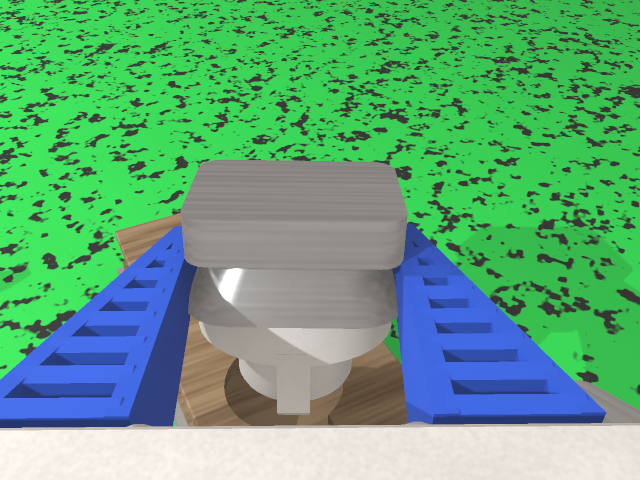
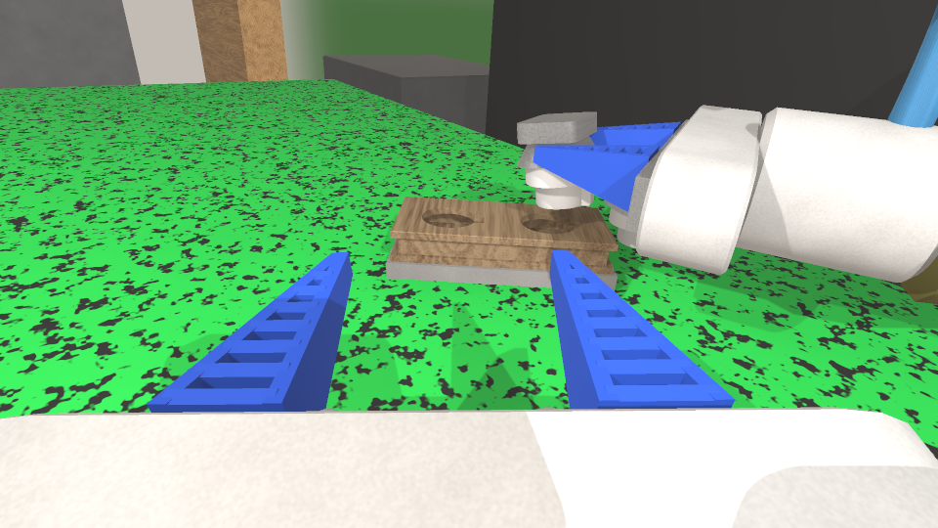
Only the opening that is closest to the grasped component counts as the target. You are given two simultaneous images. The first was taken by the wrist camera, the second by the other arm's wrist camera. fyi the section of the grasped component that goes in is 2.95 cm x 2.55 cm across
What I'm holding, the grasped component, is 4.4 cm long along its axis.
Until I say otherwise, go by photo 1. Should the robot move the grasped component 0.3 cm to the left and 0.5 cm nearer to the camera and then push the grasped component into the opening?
Not yet. That move goes the wrong way. Swing the grasped component's tail end 2° to the left and 10° nearer to the camera, pivoting on its leading end. Roll it 27° anticlockwise, as seen from its tail end. Move the grasped component 0.3 cm to the left and 0.5 cm further from the camera. Then push it straight in.
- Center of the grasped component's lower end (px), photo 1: (295, 365)
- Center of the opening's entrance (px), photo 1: (284, 381)
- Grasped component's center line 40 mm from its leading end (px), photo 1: (295, 204)
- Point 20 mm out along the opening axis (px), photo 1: (280, 323)
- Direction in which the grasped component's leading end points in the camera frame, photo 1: [-0.02, 0.88, 0.47]
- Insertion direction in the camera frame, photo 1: [0.01, 0.79, 0.62]
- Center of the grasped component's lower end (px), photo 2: (560, 203)
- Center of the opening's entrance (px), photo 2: (547, 222)
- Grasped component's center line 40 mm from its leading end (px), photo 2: (558, 124)
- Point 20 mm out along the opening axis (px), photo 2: (552, 186)
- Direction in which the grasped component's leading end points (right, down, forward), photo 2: [0.09, 0.93, 0.35]
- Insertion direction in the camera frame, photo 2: [-0.05, 0.89, 0.45]
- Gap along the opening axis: 1.1 cm
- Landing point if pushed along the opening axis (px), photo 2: (557, 222)
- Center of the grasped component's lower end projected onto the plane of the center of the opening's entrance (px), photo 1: (297, 396)
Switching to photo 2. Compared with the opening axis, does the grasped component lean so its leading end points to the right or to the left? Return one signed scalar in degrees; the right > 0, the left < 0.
9
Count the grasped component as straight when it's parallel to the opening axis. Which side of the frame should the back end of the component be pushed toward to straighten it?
Right
